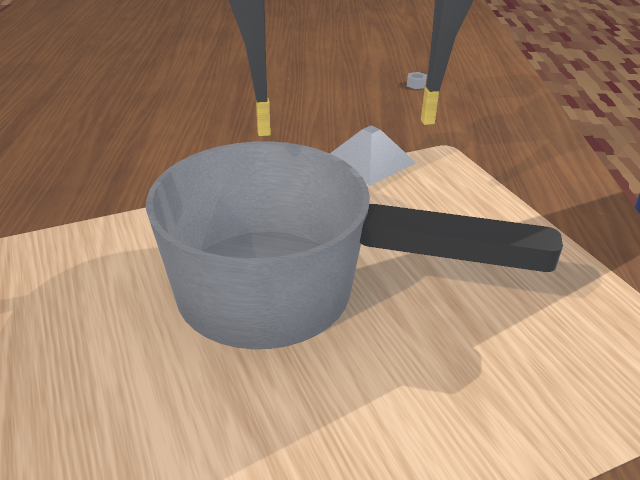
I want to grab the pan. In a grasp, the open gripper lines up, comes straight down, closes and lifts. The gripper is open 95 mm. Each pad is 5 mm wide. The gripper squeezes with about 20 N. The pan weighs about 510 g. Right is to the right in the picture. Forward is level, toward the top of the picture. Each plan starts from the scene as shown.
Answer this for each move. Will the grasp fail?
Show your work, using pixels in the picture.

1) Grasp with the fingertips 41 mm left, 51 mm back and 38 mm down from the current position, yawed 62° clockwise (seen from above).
Open fingertips: (233, 191) and (329, 268)
Their height above the table: 47 mm
Way in: a finger hits the pan at (332, 244).
Answer: Yes

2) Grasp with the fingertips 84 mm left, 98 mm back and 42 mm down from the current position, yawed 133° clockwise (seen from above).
Open fingertips: (122, 338) and (247, 238)
Their height above the table: 43 mm
Way in: clear.
The fingers overlap it by 25 mm from their tips.
Width at the pads: 5 mm
Once gripped, the pads press on it about 5° from head-on.
Weight: about 510 g
Center of mass: (272, 252), 61 mm horizontally from the middle of where it's gripped
The pads can hold that.
Answer: No

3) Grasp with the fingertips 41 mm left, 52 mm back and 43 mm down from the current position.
Open fingertips: (194, 242) and (356, 227)
Their height above the table: 42 mm
Way in: a finger hits the pan at (361, 187).
Answer: Yes
